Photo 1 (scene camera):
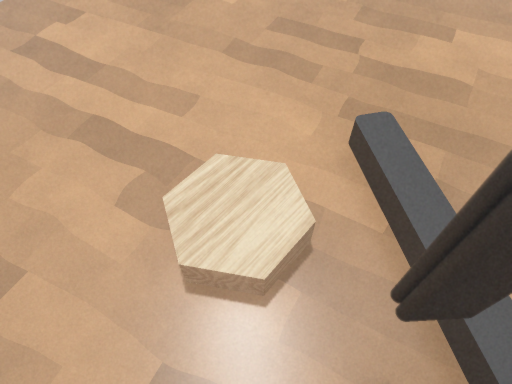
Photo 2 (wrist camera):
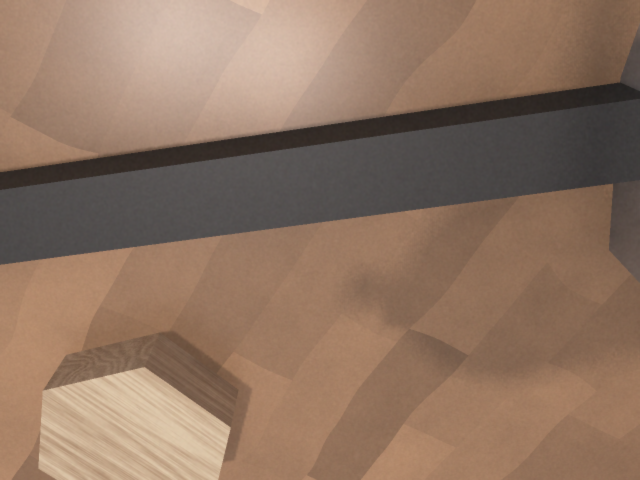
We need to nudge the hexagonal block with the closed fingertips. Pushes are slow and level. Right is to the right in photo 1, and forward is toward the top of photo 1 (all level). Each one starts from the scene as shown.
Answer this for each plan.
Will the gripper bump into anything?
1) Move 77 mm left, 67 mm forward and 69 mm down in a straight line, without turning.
Yes.
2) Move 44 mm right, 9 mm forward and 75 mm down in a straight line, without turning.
Yes.
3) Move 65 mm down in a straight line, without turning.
No.
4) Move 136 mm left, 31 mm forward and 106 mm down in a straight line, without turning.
Yes.
